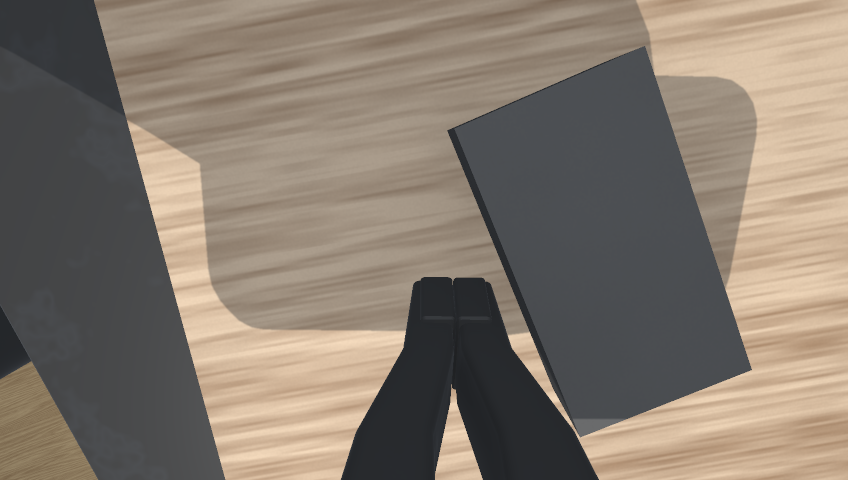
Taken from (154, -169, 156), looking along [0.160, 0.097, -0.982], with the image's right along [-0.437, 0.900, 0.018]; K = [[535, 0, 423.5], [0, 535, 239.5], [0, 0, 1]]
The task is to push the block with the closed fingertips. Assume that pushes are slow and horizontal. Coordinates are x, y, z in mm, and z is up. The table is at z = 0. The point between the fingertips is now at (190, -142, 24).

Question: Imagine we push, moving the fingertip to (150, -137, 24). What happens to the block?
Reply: It slides, and turns clockwise by about 30° (seen from above).
